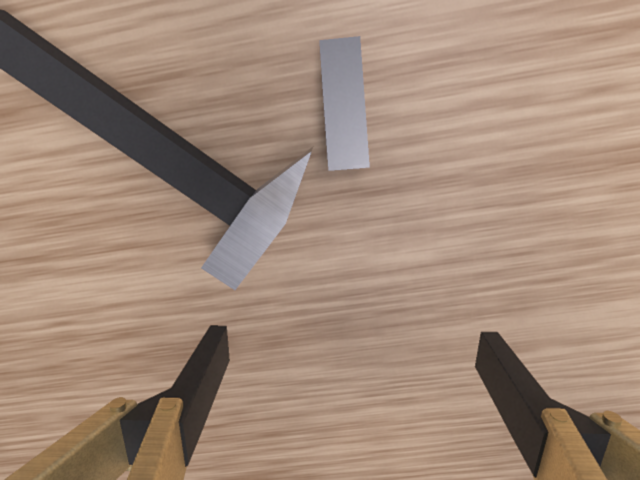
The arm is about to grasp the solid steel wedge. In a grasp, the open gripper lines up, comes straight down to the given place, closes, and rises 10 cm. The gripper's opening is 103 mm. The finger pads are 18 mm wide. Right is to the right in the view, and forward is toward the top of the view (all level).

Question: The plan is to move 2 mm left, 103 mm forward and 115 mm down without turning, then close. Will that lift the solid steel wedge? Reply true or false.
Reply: true

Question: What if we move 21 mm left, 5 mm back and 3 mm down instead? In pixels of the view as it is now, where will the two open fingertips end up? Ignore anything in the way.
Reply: (182, 349) and (423, 355)

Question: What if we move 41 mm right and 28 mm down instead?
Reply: (327, 310) and (544, 315)

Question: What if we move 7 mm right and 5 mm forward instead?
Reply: (245, 334) and (497, 340)

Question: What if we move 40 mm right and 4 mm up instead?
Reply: (323, 351) and (581, 357)

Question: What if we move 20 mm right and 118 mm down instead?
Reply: (299, 244) and (448, 247)

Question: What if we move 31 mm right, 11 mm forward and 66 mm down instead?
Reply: (310, 258) and (495, 262)

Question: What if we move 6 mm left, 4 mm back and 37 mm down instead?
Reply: (235, 307) and (439, 311)

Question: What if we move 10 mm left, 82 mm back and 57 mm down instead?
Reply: (245, 400) and (411, 404)
